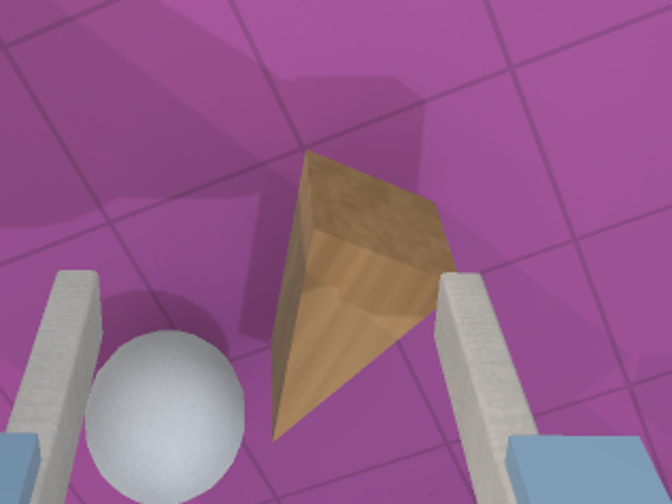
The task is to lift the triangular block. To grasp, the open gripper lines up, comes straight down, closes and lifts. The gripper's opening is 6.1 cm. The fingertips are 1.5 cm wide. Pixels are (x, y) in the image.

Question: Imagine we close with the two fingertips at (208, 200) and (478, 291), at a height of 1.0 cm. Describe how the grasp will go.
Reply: It's held firmly, and lifts cleanly.
